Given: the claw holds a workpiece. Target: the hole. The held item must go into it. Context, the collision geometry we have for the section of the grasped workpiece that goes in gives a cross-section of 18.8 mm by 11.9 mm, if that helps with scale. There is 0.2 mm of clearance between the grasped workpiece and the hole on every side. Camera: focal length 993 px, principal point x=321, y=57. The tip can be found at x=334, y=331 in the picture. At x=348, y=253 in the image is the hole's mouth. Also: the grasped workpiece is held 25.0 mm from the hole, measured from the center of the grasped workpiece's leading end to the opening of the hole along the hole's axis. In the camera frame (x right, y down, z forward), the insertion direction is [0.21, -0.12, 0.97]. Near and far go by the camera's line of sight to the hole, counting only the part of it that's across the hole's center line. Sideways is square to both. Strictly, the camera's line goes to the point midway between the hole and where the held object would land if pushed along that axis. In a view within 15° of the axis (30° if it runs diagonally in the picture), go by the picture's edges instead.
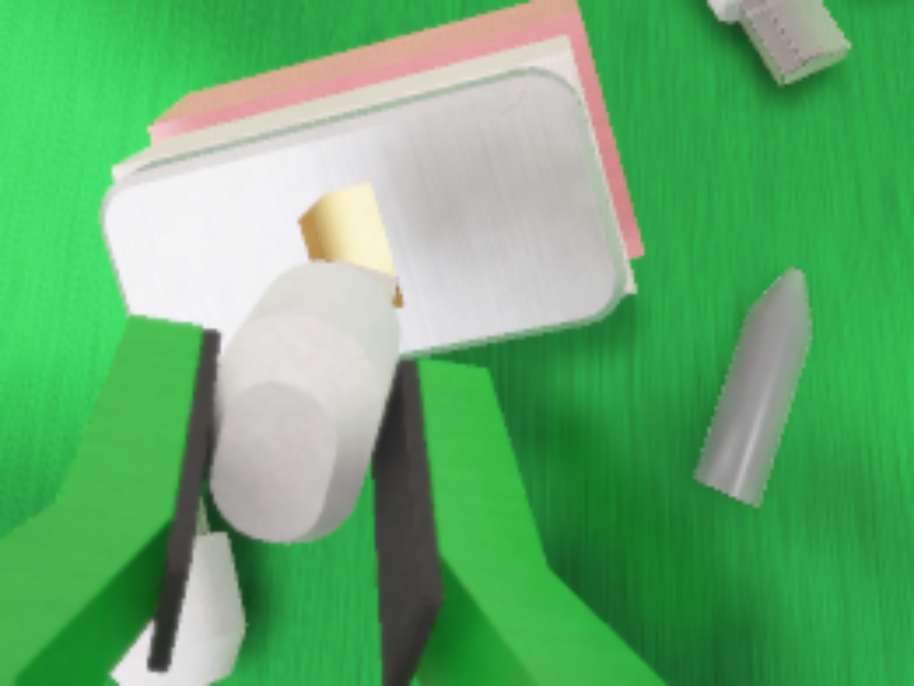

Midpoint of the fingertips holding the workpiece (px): x=299, y=390
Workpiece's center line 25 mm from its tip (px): x=285, y=435
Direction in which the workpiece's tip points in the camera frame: [0.21, -0.15, 0.97]
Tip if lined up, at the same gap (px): x=310, y=316
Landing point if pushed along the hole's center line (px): x=368, y=265

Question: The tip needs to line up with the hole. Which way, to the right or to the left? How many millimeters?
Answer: Left, 3 mm

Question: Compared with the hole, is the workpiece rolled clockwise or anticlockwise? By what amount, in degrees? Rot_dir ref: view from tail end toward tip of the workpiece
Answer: Clockwise, 30°

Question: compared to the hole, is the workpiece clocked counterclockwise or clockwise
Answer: clockwise

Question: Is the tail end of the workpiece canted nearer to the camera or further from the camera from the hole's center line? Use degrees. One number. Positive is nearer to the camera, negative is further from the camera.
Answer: -1
